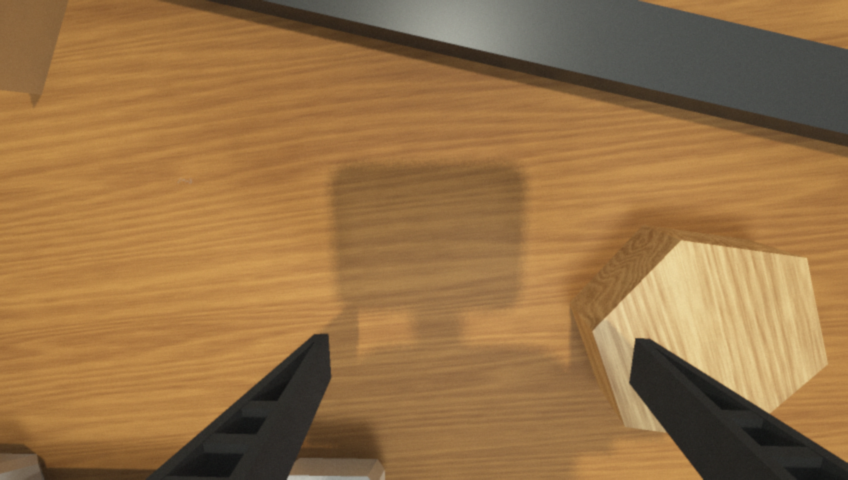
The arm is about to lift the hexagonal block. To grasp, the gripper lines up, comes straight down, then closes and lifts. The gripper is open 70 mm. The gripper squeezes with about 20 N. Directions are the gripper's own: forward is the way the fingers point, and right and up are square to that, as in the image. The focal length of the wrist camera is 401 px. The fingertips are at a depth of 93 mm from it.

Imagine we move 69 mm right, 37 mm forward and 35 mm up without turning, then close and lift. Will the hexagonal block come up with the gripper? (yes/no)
no

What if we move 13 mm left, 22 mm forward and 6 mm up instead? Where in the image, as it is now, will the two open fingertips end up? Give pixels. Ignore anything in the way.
(304, 296) and (551, 299)

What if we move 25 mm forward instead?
(352, 311) and (591, 314)

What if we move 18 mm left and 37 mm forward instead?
(305, 295) and (521, 298)

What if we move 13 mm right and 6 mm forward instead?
(386, 343) and (671, 347)

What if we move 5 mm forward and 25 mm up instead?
(329, 249) and (636, 251)

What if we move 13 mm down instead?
(333, 402) and (625, 408)
